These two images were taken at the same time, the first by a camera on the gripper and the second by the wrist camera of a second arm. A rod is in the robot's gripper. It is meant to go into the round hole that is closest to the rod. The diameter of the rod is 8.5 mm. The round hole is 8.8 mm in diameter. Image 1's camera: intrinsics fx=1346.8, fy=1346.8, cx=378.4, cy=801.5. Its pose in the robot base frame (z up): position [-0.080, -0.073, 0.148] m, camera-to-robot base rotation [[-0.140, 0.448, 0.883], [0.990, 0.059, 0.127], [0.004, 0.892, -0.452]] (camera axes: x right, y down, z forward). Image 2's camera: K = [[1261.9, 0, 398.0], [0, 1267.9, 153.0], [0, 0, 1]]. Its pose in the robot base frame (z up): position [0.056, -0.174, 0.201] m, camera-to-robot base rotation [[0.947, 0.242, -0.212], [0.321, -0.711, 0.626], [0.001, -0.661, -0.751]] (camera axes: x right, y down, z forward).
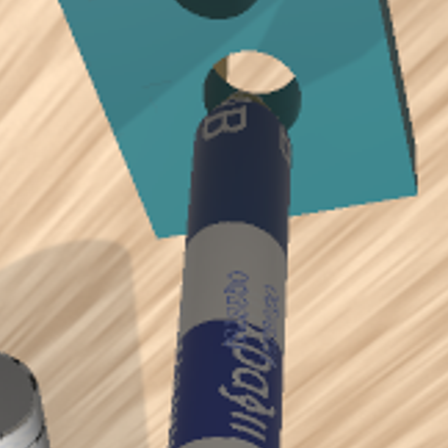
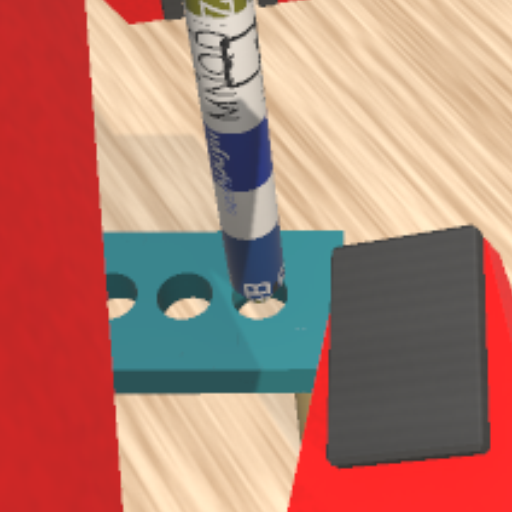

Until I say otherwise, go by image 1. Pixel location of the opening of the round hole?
x=252, y=98
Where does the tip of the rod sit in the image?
x=245, y=109
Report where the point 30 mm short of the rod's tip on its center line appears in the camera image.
x=229, y=361
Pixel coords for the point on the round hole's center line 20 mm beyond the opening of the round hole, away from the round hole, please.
x=243, y=257
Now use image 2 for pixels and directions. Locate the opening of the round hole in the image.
x=259, y=295
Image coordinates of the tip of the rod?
x=259, y=294
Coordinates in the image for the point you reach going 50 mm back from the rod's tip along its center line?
x=227, y=64
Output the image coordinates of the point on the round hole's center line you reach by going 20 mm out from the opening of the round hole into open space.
x=248, y=215
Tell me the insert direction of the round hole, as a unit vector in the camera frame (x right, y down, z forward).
[0.00, 0.66, 0.75]
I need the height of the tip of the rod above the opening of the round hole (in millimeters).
1.2 mm
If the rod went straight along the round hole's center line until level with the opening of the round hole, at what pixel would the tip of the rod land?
x=260, y=298
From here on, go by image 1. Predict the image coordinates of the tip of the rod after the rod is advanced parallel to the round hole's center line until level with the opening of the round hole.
x=245, y=100
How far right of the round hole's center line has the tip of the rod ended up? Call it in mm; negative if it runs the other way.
-0.6
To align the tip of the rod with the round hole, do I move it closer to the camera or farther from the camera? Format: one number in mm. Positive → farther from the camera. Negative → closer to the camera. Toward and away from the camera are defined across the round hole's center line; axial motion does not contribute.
-0.3
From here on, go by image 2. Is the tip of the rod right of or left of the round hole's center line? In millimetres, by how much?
0.0 mm
